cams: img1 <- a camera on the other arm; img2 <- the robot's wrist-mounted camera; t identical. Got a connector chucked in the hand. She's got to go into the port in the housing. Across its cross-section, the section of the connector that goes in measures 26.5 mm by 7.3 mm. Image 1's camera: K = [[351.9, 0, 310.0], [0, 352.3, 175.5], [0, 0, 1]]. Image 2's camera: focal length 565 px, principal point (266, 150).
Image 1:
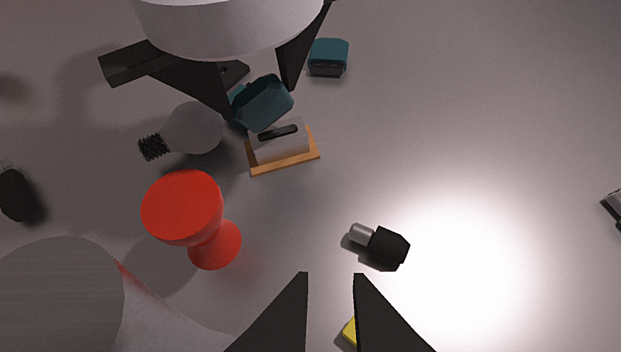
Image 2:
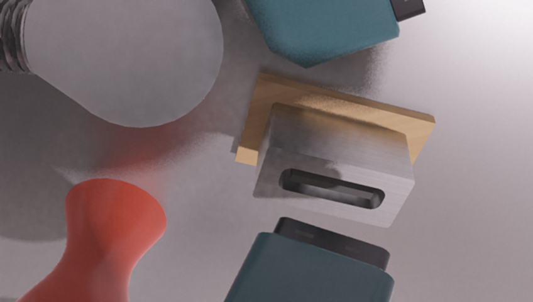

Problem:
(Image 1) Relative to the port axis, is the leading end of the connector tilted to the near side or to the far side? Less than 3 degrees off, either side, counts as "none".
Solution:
far side
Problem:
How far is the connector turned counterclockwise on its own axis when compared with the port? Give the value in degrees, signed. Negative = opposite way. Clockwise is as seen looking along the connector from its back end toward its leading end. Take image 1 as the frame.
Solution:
+15
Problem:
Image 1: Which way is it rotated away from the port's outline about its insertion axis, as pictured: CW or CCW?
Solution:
CCW
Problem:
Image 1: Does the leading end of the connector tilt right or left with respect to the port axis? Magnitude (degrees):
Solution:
15 degrees right
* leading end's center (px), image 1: (273, 116)
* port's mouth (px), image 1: (277, 132)
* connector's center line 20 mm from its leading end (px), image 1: (261, 103)
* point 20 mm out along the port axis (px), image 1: (273, 112)
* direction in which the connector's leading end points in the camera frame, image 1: [0.24, 0.20, 0.95]
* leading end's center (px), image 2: (332, 239)
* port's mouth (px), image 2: (331, 189)
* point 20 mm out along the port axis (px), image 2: (333, 251)
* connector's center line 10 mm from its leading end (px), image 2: (318, 276)
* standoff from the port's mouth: 16 mm
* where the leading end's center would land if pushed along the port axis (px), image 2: (331, 189)
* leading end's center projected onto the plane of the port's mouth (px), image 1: (277, 132)
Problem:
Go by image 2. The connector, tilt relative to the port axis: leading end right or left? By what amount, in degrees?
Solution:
20 degrees right
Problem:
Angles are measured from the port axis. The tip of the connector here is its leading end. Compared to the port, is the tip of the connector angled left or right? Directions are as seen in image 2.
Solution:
Right.
